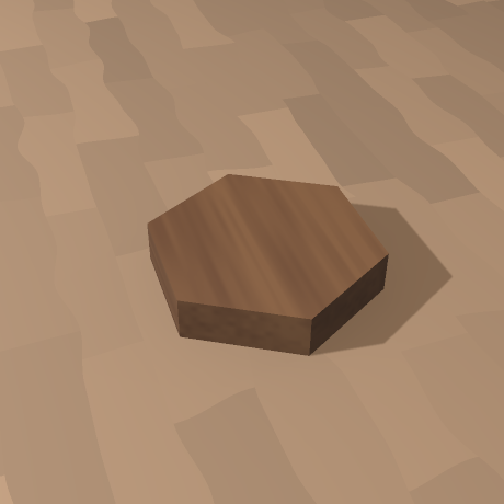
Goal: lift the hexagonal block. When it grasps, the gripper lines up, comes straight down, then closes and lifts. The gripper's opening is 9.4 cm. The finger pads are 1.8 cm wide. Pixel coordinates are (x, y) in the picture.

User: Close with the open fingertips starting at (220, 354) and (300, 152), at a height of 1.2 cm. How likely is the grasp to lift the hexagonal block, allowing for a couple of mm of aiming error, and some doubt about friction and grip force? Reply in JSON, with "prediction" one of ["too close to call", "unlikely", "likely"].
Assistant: {"prediction": "too close to call"}
